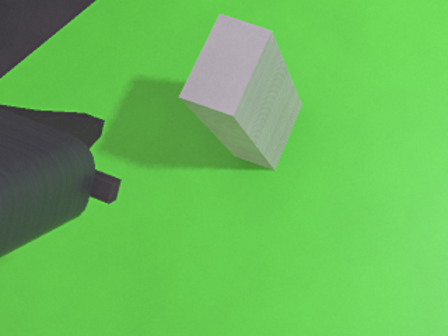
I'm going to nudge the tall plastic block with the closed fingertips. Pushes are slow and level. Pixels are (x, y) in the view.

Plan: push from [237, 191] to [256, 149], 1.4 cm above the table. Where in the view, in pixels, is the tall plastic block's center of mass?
[250, 101]

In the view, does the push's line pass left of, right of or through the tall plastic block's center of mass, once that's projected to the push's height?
Through it

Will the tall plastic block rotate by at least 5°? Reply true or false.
false
